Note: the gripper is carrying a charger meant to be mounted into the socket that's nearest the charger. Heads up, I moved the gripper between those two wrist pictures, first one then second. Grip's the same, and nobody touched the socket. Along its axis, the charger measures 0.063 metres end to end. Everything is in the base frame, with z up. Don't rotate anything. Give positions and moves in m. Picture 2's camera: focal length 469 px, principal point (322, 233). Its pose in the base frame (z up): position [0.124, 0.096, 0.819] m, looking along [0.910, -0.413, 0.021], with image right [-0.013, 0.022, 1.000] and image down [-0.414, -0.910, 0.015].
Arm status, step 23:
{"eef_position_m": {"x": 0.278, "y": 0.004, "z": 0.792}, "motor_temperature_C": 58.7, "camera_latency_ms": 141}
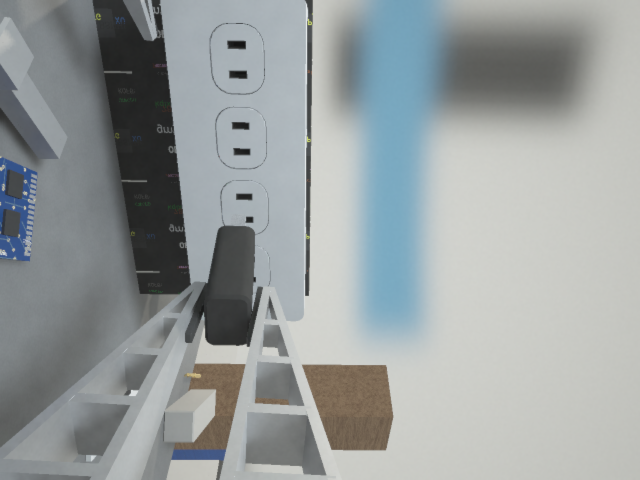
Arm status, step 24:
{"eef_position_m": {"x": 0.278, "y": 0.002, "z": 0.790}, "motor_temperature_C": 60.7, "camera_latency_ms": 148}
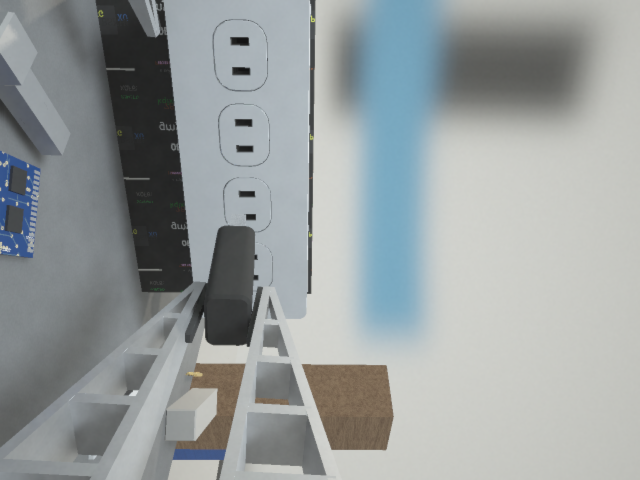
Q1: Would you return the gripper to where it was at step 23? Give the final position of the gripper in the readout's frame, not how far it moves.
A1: {"x": 0.278, "y": 0.004, "z": 0.792}
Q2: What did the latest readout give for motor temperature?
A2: 60.7 C
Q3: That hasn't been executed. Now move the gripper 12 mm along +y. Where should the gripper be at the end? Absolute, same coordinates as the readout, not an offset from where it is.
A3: {"x": 0.278, "y": 0.014, "z": 0.790}
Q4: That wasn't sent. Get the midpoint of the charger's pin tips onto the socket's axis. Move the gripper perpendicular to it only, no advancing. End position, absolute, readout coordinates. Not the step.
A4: {"x": 0.278, "y": 0.000, "z": 0.789}
